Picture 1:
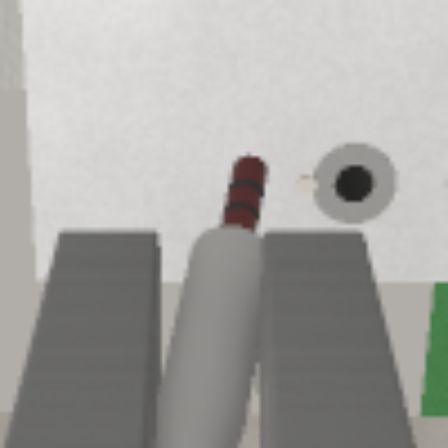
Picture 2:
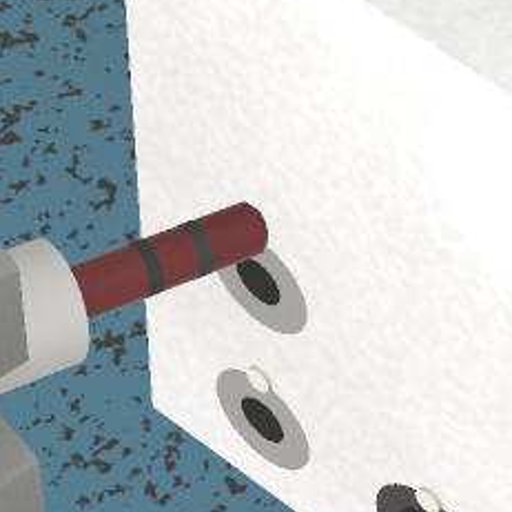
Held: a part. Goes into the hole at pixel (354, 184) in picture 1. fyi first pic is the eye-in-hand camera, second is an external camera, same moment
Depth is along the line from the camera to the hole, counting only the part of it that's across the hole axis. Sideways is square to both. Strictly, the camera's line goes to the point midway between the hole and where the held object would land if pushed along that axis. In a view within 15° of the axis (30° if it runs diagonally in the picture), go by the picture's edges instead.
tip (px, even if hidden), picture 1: (251, 166)
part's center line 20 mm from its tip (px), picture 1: (223, 301)
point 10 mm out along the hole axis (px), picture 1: (362, 221)
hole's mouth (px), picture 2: (258, 280)
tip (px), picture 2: (258, 225)
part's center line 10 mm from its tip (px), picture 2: (116, 278)
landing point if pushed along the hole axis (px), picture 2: (289, 198)
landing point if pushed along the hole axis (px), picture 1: (250, 156)
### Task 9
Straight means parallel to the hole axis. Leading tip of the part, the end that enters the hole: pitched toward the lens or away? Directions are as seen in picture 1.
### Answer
Toward the lens
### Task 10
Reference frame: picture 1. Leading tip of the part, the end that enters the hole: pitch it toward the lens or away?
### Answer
Away
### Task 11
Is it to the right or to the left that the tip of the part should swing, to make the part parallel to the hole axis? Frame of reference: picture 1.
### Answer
left
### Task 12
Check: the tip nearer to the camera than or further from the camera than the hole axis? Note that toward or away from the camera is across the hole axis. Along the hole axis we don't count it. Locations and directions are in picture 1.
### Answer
nearer
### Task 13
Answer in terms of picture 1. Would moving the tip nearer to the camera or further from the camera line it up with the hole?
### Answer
further
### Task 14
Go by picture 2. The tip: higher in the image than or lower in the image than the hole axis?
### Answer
higher
